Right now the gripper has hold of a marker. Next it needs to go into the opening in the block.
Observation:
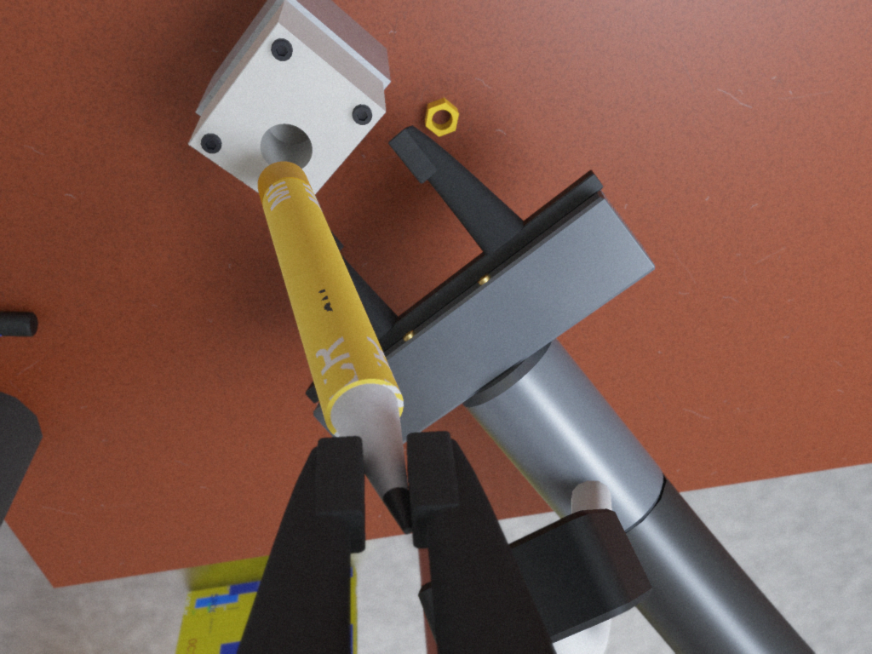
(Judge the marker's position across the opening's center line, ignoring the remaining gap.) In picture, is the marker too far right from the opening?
Yes

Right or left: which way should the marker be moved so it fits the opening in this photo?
left

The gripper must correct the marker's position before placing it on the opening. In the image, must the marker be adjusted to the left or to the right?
To the left

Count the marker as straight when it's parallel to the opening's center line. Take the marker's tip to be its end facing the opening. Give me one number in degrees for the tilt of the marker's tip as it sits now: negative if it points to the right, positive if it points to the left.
+11.7°

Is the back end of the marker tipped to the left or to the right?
right

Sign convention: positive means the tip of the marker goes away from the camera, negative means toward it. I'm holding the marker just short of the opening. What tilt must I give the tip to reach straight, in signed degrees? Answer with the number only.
-4.6

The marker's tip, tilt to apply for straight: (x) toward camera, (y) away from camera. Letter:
x

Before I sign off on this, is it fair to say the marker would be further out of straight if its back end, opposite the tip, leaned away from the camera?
No

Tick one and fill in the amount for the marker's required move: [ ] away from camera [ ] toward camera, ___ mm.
Toward camera, 5 mm
